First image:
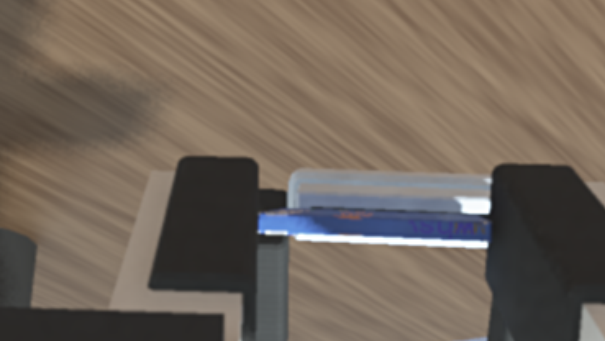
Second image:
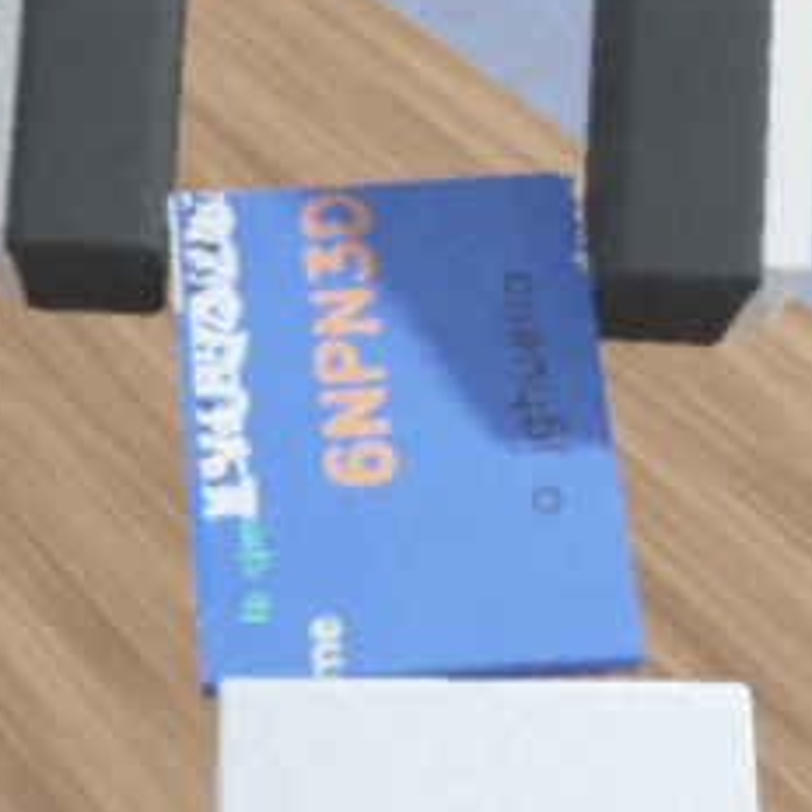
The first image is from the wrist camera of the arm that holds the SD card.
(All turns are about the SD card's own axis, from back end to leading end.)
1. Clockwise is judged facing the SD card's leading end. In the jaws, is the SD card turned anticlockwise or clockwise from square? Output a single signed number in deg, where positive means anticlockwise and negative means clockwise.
0

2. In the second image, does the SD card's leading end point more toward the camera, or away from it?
Toward
